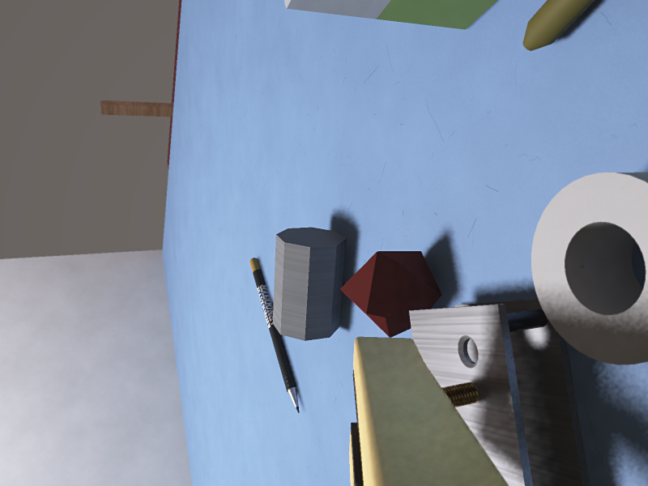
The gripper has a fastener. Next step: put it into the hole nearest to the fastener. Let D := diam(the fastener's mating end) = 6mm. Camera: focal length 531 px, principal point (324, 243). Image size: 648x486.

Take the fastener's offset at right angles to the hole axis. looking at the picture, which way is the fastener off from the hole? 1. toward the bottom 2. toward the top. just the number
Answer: 1

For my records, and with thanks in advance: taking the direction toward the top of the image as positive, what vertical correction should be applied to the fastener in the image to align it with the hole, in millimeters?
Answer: +11.2 mm
